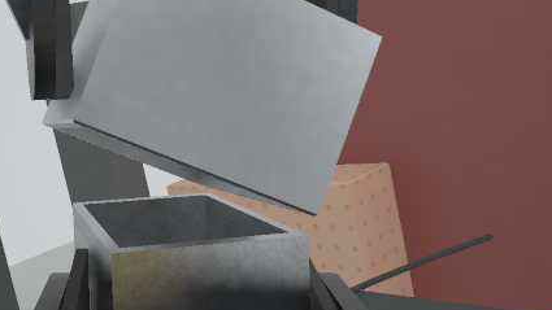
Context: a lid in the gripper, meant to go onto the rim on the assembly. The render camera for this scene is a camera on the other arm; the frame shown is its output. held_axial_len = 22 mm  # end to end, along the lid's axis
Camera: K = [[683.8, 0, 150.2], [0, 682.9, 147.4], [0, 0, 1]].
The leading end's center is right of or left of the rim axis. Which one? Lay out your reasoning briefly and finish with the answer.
Leading end at [152, 161], rim at [170, 216]
Gap along the axis ≈ 8.7 mm
Pushed straight on, it lands at [154, 224]
Its miss has a component of 16.2 px left
Scale that way ≈ 7.0 px/mm
Offset = 16.2 / 7.0 = 2.3 mm
Final answer: Left
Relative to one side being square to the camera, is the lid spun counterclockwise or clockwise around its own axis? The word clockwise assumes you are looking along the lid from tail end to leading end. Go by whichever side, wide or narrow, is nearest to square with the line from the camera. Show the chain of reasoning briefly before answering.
Across its leading end, its midline runs from [52, 123] to [245, 197]
Square to the camera, that would run from [53, 124] to [251, 198]
So it's rolled about 13° counterclockwise
Final answer: Counterclockwise
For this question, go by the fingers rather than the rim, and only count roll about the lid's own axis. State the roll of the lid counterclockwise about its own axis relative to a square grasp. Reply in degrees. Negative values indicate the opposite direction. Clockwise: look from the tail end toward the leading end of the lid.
+1
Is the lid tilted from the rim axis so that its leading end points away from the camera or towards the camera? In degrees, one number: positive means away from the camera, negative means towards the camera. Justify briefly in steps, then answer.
If it were straight, the lid would be seen about 84° from end-on
It's seen about 92° from end-on
Its tail end leans 92 - 84 = 8° away from the camera, so its leading end points towards the camera
Final answer: -8
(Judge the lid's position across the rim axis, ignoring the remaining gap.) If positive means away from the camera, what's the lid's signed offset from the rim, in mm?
-5.5 mm
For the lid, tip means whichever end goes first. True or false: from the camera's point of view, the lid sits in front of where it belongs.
True
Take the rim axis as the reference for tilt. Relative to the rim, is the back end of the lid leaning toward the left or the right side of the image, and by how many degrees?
Toward the right side, 23 degrees
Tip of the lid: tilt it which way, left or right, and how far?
23° to the right
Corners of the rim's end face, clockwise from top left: [72, 202], [209, 192], [308, 235], [110, 253]
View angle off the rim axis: 80°
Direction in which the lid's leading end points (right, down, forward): [-0.35, 0.93, -0.05]
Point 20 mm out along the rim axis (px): [165, 79]
